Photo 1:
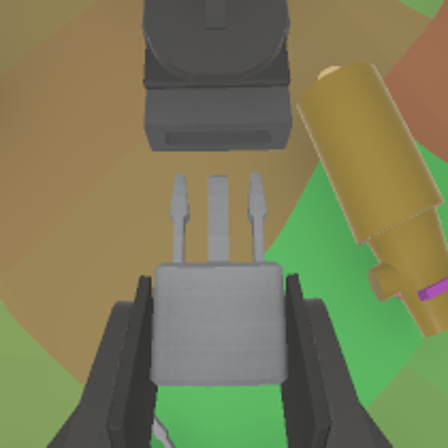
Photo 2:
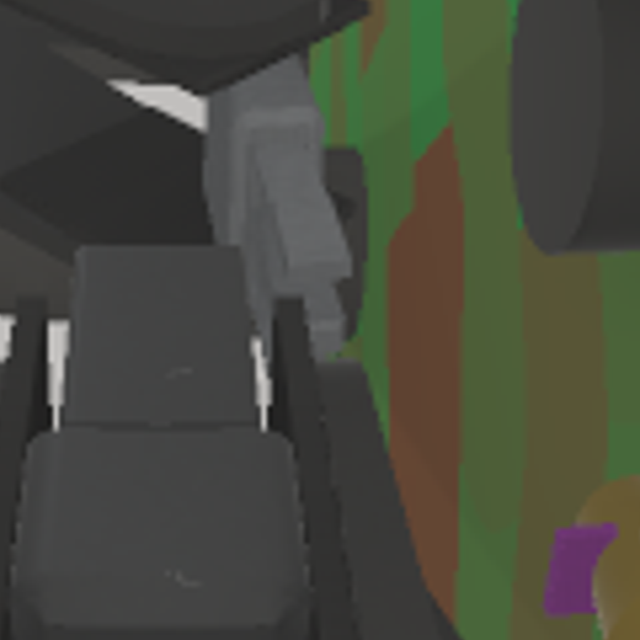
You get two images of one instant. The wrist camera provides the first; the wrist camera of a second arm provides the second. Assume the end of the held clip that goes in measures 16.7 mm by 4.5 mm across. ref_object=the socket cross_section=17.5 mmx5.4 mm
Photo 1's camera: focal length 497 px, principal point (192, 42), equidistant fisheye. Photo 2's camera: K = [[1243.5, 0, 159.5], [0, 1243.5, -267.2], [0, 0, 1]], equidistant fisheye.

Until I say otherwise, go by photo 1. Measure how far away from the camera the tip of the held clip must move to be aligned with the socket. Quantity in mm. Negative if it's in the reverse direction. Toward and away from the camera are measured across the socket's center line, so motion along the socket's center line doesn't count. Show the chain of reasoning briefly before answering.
Photo 1: tip at (218, 178), socket at (218, 138)
Photo 2: tip at (314, 343), socket at (160, 375)
Let g be the gap along the axis, d the offset away from photo 1's camera, and s the offset to the right in photo 1
s ≈ -0.2 mm
In photo 1 it looks 7.3 mm out along the axis: 0.92 g + 0.4 d = 7.3
In photo 2 it looks 11.1 mm across the axis (right is positive): 1.0 d = 11.1
Solving: g = 3.1 mm, d = 11.1 mm
Answer: -11.1
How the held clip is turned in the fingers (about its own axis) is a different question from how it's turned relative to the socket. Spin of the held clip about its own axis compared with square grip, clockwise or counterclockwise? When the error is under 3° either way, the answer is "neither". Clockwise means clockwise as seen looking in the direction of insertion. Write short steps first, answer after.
Across its tip, its midline runs from (176, 178) to (259, 177)
Square in the fingers, that would run from (176, 178) to (259, 177)
So it's rolled about 0°
Answer: neither
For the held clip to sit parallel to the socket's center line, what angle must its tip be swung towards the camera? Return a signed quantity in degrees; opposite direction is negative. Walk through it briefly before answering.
If it were straight, the held clip would be seen about 71° from end-on
It's seen about 66° from end-on
Its back end leans 71 - 66 = 5° towards the camera, so its tip points away from the camera
Answer: 5
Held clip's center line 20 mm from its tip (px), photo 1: (218, 287)
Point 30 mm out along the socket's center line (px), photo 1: (220, 326)
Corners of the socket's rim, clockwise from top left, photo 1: (162, 132), (273, 130), (270, 143), (166, 145)
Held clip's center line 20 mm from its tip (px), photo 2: (270, 197)
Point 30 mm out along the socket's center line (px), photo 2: (160, 159)
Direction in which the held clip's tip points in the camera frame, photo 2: [0.08, 0.20, -0.98]
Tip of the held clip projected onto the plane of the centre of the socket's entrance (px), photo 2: (319, 370)
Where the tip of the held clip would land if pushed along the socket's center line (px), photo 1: (217, 162)
